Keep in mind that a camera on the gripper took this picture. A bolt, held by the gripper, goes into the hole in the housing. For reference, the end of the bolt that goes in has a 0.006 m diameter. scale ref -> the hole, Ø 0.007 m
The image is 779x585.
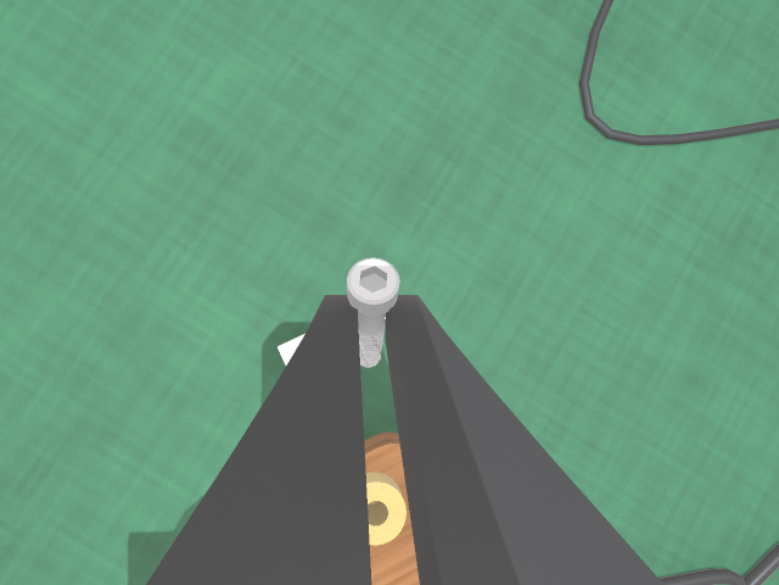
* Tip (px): (368, 356)
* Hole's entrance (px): (376, 513)
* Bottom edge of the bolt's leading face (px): (368, 367)
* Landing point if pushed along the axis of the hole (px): (363, 353)
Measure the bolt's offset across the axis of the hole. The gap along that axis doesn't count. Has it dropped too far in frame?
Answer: No
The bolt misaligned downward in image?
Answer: No
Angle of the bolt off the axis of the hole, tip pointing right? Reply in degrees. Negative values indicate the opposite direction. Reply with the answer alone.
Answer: 1
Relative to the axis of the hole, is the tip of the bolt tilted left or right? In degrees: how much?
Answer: Right, 1°
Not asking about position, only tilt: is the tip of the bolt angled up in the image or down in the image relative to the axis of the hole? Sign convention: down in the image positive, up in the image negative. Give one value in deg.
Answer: 21
